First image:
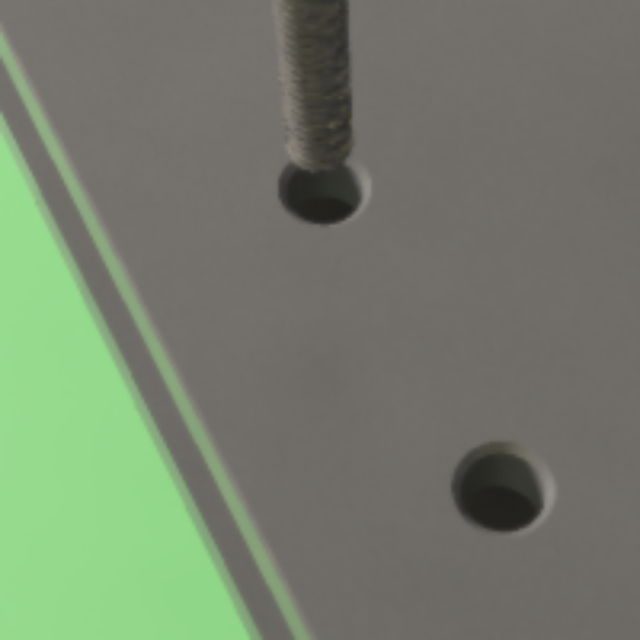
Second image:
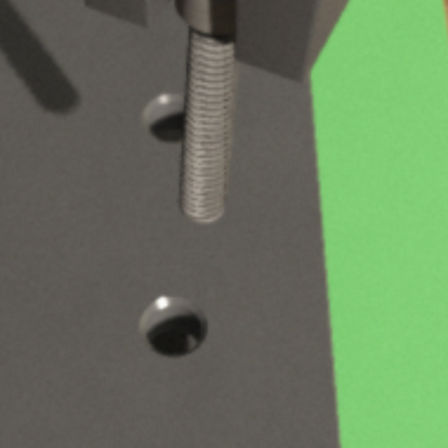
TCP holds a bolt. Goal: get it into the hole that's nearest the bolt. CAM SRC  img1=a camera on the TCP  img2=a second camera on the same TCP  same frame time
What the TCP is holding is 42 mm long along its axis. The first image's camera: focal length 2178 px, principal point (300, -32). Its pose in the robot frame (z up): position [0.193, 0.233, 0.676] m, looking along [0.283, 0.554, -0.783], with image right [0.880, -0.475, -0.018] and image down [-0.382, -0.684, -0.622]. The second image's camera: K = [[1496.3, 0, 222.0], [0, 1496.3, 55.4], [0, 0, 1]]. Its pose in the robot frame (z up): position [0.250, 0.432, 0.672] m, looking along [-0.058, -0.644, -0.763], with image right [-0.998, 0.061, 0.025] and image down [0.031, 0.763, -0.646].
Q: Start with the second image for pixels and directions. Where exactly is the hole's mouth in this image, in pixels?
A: (173, 326)
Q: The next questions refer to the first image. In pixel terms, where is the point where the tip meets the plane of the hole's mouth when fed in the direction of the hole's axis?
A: (321, 254)
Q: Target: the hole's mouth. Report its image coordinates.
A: (324, 187)
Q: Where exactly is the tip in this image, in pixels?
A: (319, 144)
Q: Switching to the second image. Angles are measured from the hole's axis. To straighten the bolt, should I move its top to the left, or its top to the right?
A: Top to the left
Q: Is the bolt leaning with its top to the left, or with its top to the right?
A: Top to the right
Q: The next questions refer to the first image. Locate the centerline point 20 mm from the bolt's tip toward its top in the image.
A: (310, 8)
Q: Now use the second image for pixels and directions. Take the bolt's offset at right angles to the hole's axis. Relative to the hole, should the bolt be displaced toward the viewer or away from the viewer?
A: Toward the viewer
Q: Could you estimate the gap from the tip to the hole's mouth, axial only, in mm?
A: 18 mm
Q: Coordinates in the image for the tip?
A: (201, 204)
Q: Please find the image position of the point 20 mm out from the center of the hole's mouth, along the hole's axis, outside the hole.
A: (173, 242)
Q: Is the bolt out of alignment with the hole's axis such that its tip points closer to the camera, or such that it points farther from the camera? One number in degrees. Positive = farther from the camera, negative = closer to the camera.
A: -1
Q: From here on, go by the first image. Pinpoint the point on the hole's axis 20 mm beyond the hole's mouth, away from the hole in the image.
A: (322, 63)
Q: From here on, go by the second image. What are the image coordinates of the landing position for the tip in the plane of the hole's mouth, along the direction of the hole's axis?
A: (199, 283)
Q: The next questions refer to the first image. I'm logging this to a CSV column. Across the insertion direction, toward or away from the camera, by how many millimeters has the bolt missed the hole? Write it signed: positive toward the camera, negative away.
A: 7
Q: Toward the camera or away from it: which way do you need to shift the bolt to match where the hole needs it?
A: Away
